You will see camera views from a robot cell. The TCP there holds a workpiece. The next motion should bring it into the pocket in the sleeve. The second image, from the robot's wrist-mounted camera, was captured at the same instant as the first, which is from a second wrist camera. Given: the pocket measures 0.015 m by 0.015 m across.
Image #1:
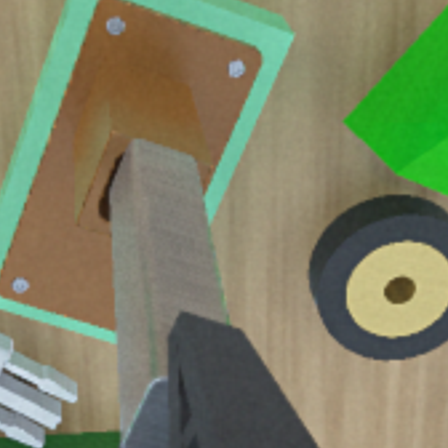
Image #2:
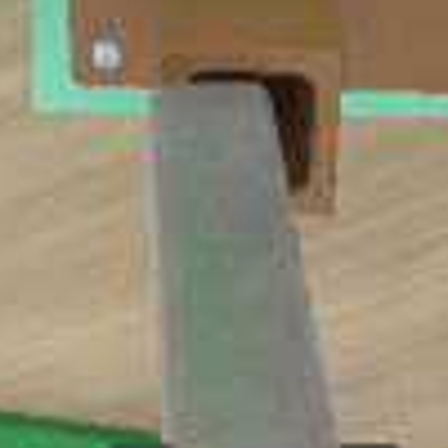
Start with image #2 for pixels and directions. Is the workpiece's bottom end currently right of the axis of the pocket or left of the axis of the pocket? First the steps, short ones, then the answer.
Tip at [207, 139], pocket at [247, 134]
Gap along the axis ≈ 1.6 mm
Pushed straight in, it lands at [207, 133]
Its miss has a component of 40.0 px left
Scale that way ≈ 8.63 px/mm
Offset = 40.0 / 8.63 = 4.6 mm
=> Left
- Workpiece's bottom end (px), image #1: [152, 178]
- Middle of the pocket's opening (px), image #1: [143, 196]
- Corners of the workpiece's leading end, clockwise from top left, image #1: [131, 135], [200, 158], [172, 220], [106, 198]
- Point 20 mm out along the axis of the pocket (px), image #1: [149, 239]
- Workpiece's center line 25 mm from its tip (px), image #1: [160, 237]
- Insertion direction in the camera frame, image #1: [-0.01, -0.48, 0.88]
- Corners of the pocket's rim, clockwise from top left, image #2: [184, 73], [316, 75], [308, 194], [181, 191]
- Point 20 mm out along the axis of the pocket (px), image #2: [253, 212]
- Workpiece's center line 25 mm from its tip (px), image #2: [220, 238]
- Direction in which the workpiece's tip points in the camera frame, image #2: [0.00, -0.51, 0.86]
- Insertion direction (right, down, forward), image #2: [0.04, -0.51, 0.86]
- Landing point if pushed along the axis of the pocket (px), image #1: [152, 175]
